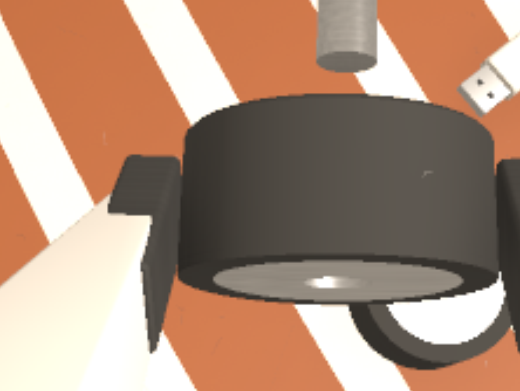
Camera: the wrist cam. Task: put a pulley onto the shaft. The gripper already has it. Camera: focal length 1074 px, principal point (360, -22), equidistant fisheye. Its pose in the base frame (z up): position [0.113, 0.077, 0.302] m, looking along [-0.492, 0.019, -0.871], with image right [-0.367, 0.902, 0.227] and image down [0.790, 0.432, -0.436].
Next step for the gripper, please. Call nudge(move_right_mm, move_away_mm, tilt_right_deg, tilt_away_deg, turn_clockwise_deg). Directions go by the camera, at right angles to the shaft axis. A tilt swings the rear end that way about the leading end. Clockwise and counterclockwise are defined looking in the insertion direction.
nudge(1.1, -1.3, 0, 0, 0)

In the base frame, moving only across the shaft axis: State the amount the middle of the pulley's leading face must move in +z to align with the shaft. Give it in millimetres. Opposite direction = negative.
1.5

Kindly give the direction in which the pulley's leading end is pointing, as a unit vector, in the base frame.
[-0.92, -0.38, 0.02]

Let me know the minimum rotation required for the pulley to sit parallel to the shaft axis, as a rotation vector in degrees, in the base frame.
[0, 0, 0]

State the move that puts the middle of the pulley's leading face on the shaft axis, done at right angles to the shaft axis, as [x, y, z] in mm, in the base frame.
[-0.3, 0.8, 1.5]

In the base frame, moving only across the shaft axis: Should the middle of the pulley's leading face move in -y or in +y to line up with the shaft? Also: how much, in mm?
+y, 0.8 mm

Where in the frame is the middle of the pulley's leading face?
(338, 142)

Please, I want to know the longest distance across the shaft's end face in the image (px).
60 px

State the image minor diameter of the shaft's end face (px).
22 px

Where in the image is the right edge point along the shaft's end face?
(377, 62)

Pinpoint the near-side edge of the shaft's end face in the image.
(347, 51)

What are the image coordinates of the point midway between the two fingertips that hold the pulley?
(338, 200)

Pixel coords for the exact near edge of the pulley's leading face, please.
(338, 91)

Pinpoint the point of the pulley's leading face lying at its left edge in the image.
(186, 140)

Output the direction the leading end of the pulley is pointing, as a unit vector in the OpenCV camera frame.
[0.00, -0.90, 0.43]

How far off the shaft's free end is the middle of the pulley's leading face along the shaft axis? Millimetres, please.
12.3 mm

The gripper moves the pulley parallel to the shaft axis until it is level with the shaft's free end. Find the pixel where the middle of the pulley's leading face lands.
(339, 65)

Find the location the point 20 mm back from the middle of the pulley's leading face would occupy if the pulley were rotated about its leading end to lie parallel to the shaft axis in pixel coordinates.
(338, 274)
